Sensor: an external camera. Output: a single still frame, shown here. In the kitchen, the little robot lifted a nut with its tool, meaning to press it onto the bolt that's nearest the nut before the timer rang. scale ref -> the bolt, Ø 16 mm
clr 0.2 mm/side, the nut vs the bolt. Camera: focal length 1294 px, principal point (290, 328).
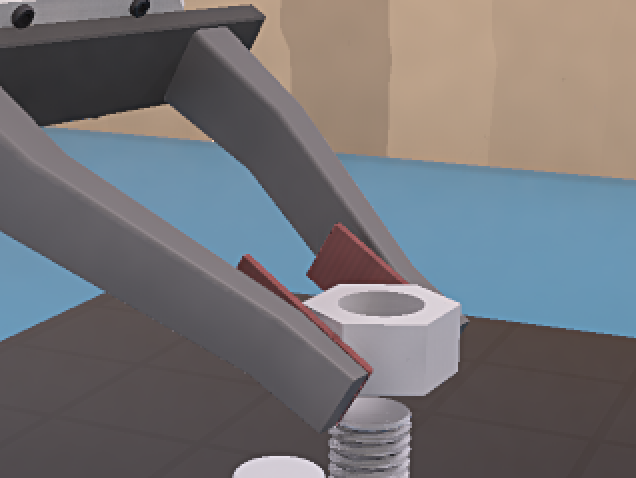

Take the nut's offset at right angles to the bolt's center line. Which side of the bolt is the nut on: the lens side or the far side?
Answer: the far side

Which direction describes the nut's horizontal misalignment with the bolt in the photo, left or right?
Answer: Right

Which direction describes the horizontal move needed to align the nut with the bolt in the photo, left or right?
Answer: Left
